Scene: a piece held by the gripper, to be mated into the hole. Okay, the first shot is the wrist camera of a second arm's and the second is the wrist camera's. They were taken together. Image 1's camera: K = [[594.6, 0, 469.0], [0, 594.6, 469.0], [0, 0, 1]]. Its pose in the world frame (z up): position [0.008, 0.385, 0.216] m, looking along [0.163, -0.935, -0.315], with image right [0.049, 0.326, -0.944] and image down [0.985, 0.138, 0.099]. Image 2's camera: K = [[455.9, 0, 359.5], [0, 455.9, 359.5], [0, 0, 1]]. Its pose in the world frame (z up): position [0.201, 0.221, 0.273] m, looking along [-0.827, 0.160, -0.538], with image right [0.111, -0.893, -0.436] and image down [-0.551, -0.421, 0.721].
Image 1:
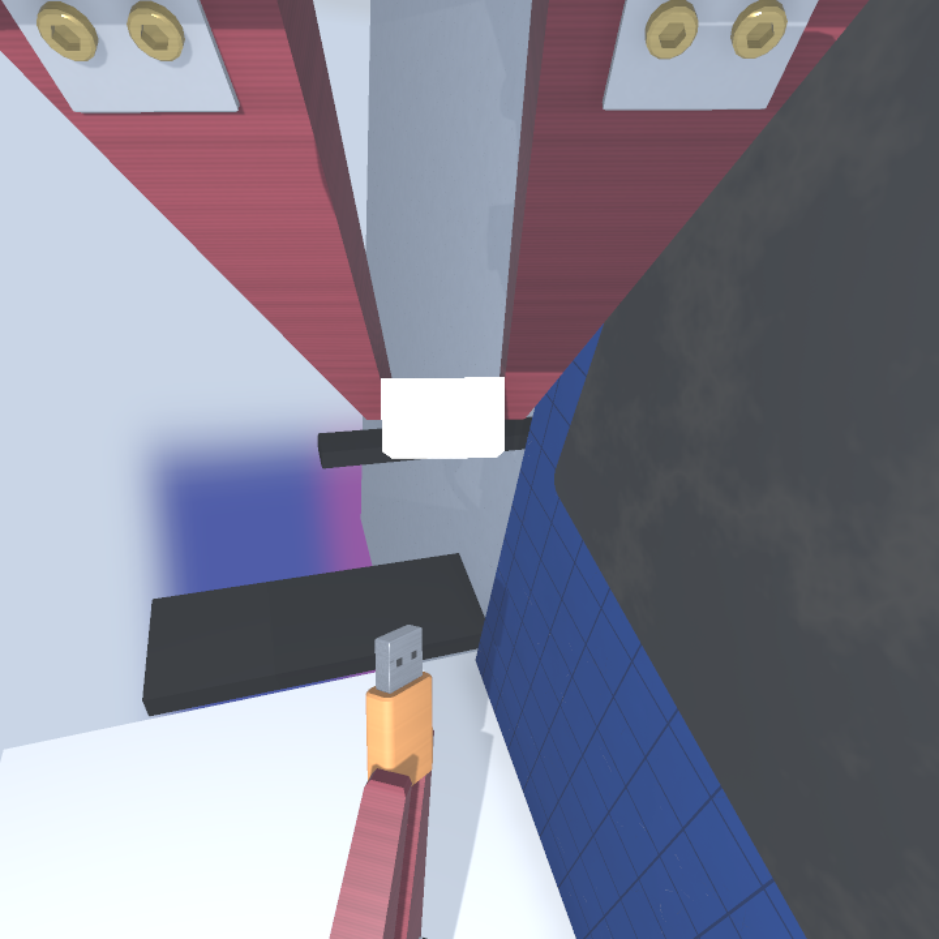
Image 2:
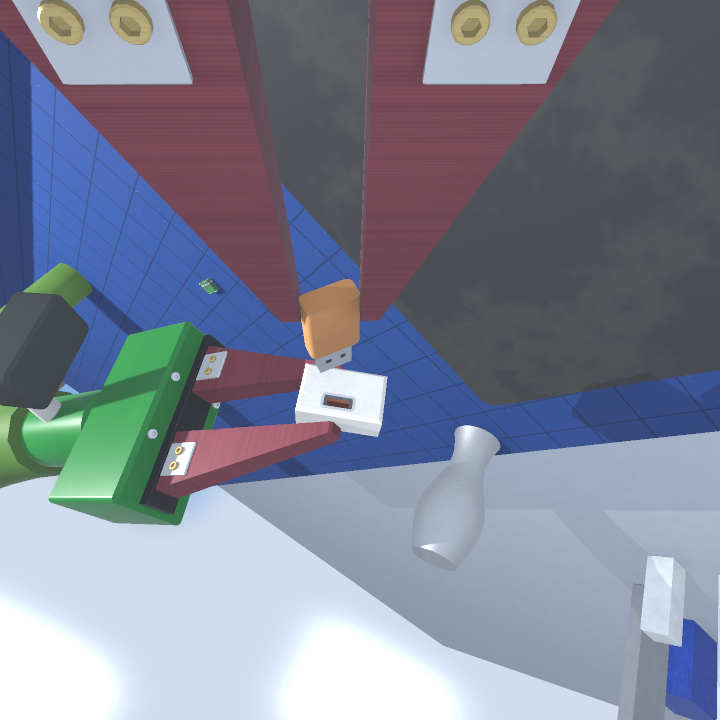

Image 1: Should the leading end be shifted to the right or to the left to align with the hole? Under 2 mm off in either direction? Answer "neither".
right
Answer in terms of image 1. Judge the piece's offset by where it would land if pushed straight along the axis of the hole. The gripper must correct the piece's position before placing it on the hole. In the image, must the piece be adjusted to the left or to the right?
To the right
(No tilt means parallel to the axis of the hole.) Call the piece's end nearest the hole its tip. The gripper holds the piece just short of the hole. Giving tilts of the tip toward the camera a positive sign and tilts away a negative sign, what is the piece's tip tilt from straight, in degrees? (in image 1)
-4°
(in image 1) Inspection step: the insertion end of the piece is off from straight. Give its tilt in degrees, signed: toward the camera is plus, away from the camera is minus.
-4°
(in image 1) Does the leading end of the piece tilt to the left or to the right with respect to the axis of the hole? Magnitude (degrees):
0°
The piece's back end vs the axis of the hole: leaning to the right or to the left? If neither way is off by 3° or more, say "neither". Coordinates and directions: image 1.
neither
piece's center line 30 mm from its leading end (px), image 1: (401, 755)
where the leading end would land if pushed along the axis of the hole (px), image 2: (329, 413)
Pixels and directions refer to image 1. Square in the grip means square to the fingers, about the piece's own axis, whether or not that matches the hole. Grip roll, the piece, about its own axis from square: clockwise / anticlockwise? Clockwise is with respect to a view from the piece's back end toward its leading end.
anticlockwise
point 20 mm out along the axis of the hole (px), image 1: (423, 534)
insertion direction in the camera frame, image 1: [-0.01, -0.99, -0.15]
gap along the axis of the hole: 42.9 mm
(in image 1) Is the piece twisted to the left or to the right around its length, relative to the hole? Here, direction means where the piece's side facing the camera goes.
left
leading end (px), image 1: (399, 632)
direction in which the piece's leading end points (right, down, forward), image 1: [-0.01, -1.00, -0.07]
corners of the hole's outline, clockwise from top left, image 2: (324, 394), (353, 399), (351, 409), (322, 404)
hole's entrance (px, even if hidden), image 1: (422, 449)
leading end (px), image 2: (333, 362)
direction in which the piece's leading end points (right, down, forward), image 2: [-0.02, 0.53, 0.85]
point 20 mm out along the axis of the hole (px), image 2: (340, 379)
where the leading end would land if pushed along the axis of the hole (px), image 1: (394, 450)
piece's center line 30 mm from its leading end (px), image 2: (330, 308)
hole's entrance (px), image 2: (338, 401)
